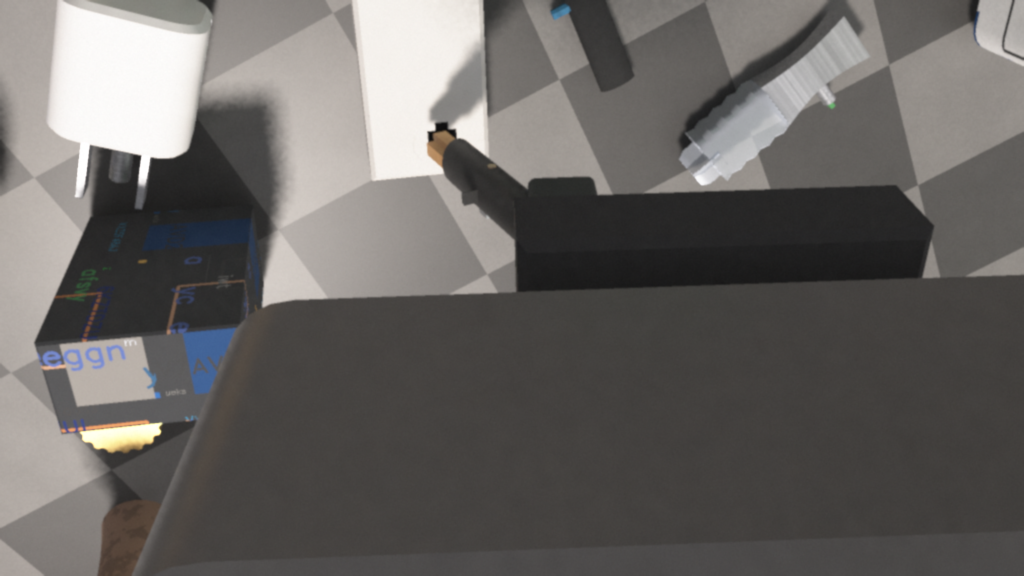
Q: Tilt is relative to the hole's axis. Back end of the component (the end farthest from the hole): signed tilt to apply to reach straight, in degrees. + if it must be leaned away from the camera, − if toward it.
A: -5°
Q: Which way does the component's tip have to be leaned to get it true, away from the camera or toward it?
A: Away
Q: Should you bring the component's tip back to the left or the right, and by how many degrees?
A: The right, 16°
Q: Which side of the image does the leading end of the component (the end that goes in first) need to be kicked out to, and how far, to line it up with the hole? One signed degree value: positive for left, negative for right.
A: -16°
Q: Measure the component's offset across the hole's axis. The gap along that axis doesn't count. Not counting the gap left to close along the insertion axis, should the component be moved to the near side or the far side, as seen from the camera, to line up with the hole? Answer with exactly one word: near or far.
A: far
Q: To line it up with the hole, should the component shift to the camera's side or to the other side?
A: the other side
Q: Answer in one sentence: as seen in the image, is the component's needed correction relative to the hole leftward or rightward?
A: Its needed correction is rightward.
